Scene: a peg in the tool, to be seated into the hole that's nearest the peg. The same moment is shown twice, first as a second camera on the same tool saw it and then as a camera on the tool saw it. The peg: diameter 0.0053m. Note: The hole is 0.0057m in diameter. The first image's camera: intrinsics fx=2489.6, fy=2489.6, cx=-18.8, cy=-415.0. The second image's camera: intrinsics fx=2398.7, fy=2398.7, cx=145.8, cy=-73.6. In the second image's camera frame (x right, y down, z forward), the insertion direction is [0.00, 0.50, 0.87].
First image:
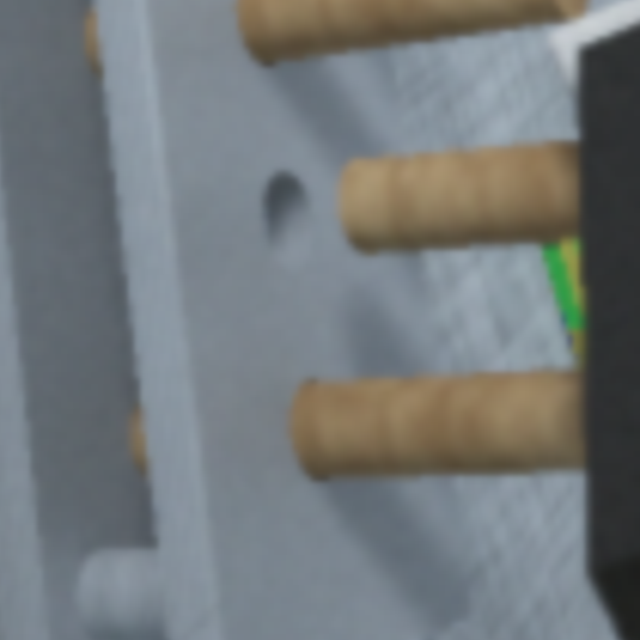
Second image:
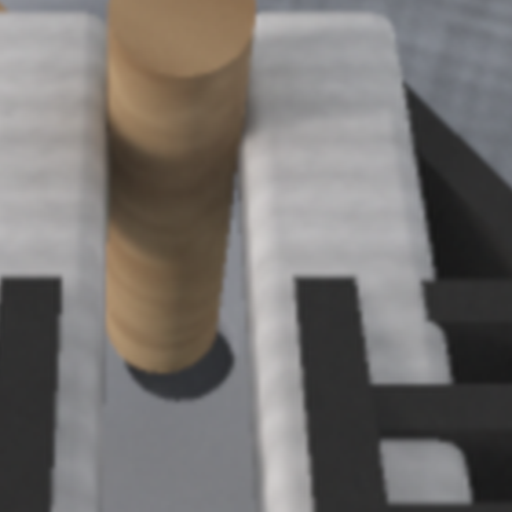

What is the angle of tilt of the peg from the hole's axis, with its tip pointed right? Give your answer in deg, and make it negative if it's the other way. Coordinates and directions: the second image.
-1
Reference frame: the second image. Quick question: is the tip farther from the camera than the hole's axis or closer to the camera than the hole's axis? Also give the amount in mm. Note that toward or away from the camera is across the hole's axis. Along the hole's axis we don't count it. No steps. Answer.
0.7 mm closer
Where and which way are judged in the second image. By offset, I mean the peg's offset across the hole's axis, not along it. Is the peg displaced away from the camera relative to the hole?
No
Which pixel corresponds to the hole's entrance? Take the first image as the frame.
(288, 220)
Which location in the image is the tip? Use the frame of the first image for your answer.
(361, 207)
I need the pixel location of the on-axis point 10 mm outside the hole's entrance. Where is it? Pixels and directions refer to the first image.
(440, 206)
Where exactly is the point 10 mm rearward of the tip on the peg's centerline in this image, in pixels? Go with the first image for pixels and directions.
(522, 194)
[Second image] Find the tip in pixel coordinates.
(161, 318)
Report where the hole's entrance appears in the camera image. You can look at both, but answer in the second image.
(179, 345)
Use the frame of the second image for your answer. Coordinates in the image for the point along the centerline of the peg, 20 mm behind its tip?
(173, 139)
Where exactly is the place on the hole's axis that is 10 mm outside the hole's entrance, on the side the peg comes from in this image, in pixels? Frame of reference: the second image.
(182, 269)
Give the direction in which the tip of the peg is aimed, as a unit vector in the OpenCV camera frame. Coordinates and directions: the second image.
[-0.02, 0.50, 0.87]
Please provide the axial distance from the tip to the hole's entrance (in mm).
5.5
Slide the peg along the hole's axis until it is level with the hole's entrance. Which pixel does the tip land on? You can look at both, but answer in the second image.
(161, 358)
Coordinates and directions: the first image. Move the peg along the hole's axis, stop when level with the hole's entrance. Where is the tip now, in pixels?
(278, 215)
